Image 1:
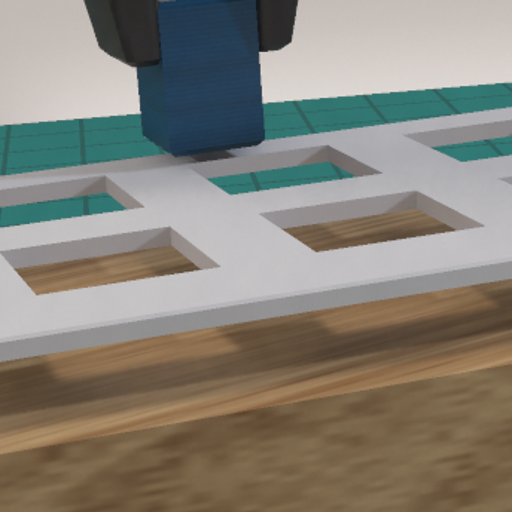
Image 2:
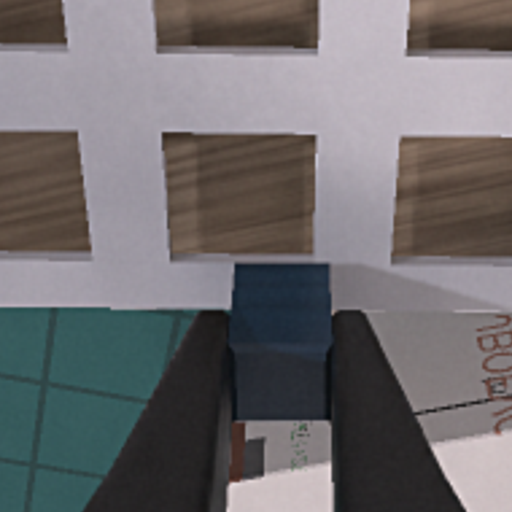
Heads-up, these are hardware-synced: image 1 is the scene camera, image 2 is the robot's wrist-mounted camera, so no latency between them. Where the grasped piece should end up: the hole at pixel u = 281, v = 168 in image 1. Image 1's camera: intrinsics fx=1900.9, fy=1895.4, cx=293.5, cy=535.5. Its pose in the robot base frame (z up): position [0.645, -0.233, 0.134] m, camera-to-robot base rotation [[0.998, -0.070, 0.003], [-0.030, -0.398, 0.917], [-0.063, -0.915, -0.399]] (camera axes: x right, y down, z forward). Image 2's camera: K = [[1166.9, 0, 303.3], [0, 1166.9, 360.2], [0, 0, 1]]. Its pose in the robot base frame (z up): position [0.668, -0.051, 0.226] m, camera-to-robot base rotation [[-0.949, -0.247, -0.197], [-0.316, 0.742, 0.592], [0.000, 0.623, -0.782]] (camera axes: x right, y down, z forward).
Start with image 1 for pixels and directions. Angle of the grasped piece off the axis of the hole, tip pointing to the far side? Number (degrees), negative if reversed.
0.0
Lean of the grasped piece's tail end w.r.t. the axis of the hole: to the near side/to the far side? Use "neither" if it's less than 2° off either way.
neither
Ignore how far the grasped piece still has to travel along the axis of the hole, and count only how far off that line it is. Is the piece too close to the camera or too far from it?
Too far
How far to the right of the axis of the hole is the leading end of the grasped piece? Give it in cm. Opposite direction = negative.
-1.11
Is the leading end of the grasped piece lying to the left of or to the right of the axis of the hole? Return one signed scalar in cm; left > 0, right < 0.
1.11
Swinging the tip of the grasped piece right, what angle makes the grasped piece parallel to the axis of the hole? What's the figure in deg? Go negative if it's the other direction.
0.0
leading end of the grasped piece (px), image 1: (203, 143)
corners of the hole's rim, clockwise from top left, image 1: (184, 164), (327, 144), (383, 173), (230, 195)
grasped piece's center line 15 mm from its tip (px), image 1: (195, 42)
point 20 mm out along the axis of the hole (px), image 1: (271, 26)
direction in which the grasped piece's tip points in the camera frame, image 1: [0.06, 0.91, 0.40]
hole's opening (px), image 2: (240, 200)
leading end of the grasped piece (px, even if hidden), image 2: (282, 298)
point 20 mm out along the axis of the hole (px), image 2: (234, 276)
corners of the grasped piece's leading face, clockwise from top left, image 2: (241, 264), (323, 264), (322, 330), (244, 330)
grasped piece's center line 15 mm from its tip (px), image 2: (281, 356)
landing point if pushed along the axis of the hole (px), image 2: (282, 292)
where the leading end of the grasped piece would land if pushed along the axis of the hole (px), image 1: (204, 153)
